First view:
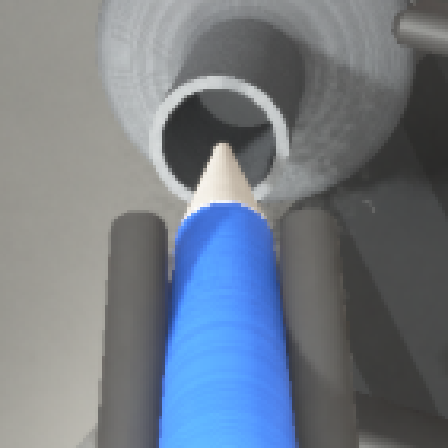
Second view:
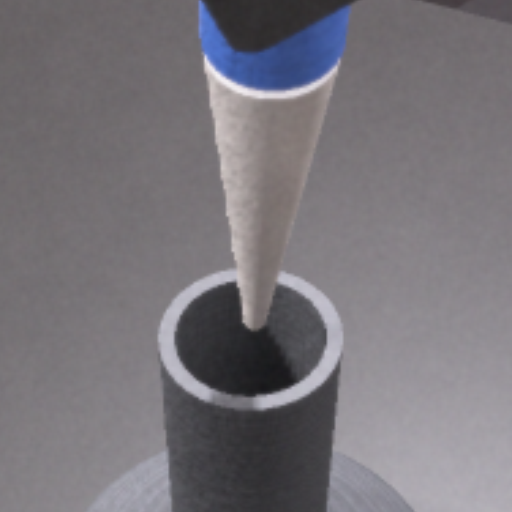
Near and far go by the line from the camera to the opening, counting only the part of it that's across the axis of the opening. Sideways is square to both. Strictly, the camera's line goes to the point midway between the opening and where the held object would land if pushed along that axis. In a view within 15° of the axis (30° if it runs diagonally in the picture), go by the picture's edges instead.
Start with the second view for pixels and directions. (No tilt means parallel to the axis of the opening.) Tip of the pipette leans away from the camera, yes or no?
Yes
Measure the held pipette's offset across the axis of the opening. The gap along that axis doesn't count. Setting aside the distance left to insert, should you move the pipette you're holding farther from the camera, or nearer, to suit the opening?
Farther
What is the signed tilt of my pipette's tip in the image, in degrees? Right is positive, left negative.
-2°
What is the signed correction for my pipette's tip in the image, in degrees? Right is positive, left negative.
2°
